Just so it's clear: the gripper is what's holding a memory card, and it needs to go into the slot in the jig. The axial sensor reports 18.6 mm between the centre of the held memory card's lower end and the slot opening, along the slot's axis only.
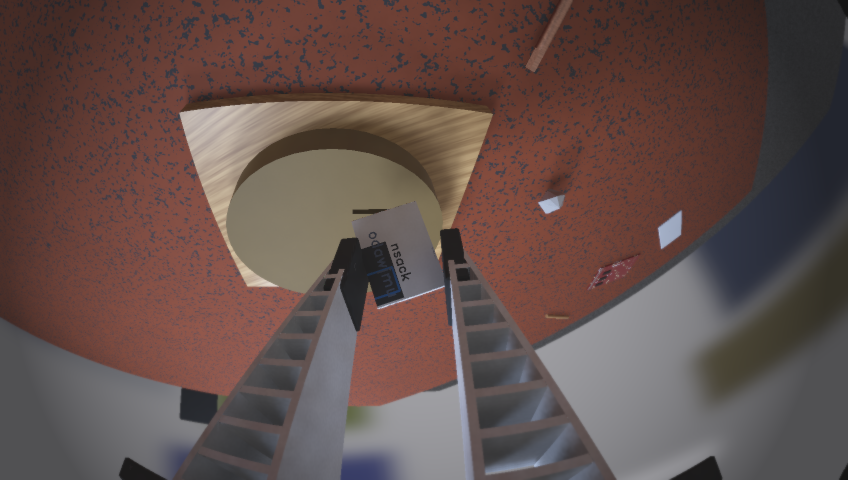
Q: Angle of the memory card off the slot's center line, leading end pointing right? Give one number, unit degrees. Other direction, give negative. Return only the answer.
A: -10
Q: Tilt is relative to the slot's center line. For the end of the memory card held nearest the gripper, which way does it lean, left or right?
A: right
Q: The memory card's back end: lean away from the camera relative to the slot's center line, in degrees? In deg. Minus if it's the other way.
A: 20
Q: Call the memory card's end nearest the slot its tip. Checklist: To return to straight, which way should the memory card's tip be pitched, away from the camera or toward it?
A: The tip should be pitched 20° away from the camera.
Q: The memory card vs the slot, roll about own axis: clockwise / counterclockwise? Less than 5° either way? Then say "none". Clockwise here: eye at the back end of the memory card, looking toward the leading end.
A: counterclockwise
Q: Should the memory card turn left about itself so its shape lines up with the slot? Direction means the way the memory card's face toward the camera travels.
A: no
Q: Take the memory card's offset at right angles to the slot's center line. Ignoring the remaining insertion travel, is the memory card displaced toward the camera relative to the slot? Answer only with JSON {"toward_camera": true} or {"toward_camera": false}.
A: {"toward_camera": true}
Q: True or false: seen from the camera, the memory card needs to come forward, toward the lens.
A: False
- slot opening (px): (380, 211)
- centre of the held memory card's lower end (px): (383, 211)
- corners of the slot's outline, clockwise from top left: (352, 209), (408, 209), (407, 213), (352, 214)
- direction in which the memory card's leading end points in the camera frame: [-0.33, -0.90, 0.29]
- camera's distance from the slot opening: 13.4 cm
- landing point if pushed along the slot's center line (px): (379, 178)
